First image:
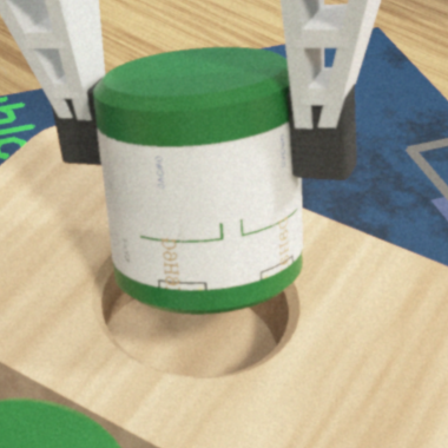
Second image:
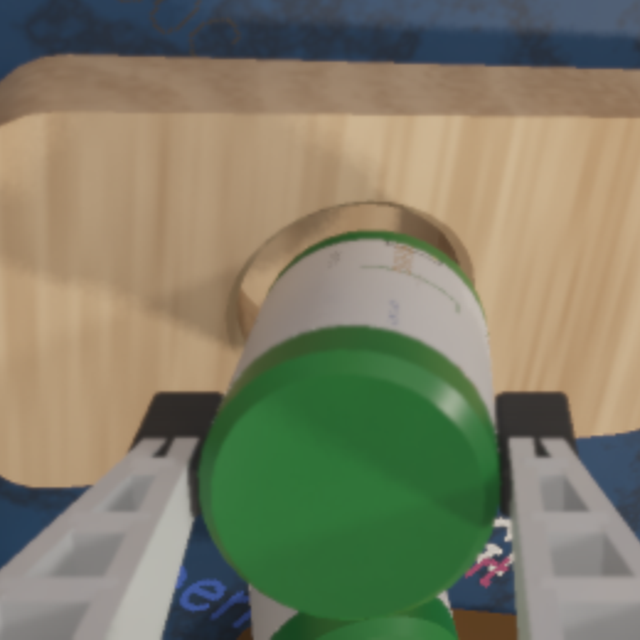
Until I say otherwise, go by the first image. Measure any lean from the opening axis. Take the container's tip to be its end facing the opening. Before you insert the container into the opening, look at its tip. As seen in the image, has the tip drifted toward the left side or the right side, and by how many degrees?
The right side, 10 degrees
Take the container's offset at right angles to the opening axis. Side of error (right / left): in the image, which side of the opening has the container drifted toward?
Right
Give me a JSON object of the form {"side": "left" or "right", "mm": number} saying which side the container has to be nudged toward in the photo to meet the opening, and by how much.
{"side": "left", "mm": 2.1}
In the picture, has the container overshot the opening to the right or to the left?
It has overshot to the right.
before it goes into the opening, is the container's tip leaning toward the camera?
yes
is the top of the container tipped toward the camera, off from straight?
no
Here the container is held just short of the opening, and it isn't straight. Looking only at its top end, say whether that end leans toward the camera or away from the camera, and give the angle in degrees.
Away from the camera, 19°
